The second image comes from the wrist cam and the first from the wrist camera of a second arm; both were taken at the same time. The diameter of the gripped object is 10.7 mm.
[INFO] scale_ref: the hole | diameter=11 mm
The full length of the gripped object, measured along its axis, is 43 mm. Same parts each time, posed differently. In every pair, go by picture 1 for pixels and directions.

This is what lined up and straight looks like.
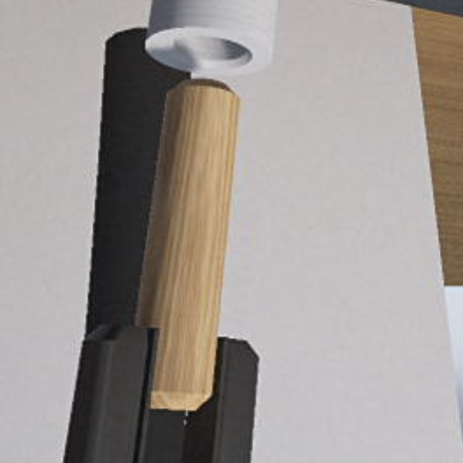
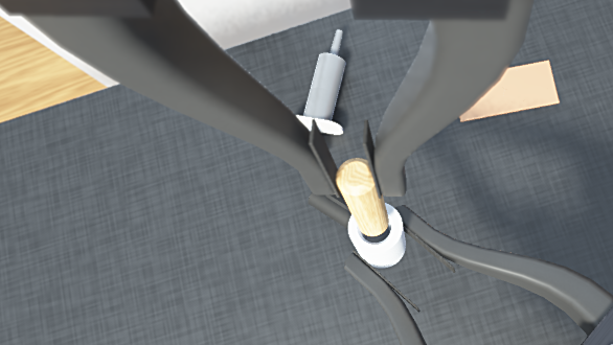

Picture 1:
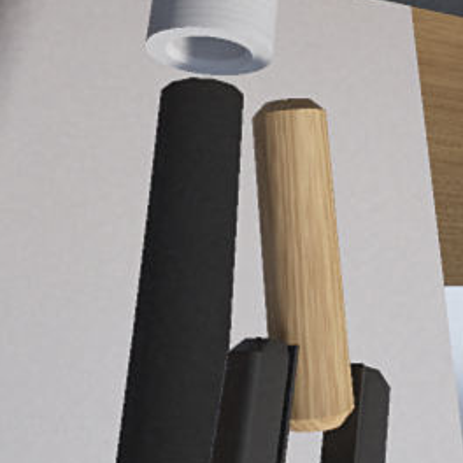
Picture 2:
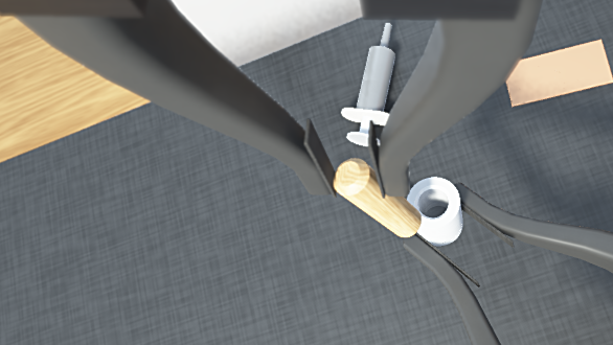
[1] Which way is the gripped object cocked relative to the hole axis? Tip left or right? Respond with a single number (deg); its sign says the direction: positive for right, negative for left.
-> -9

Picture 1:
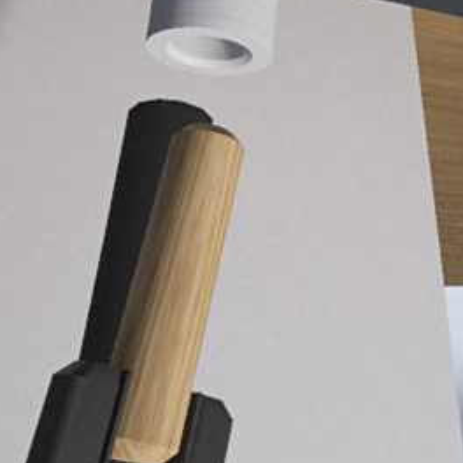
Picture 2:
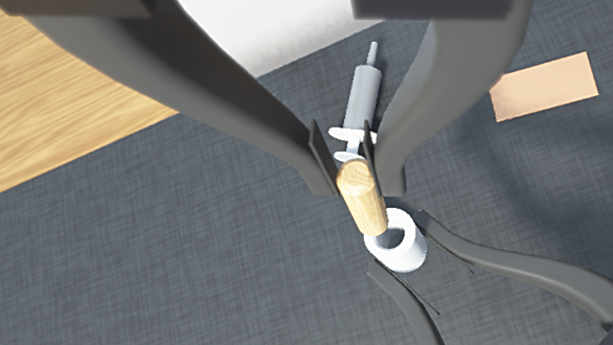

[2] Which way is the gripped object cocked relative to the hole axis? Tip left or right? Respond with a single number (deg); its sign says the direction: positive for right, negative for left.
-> +7

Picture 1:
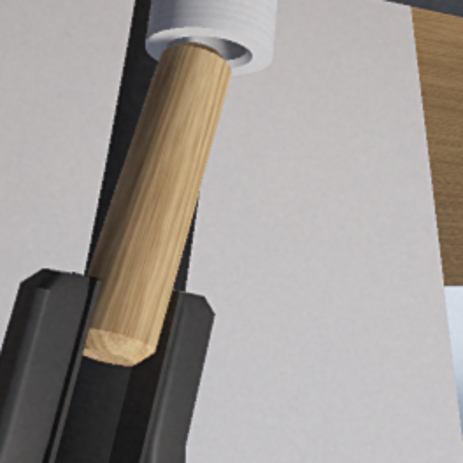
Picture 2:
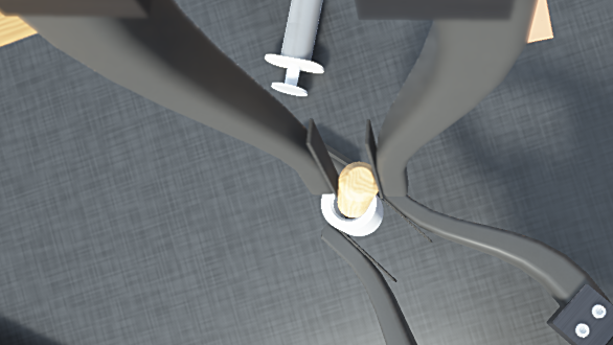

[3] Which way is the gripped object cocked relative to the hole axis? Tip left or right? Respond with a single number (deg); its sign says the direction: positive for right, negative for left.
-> +9
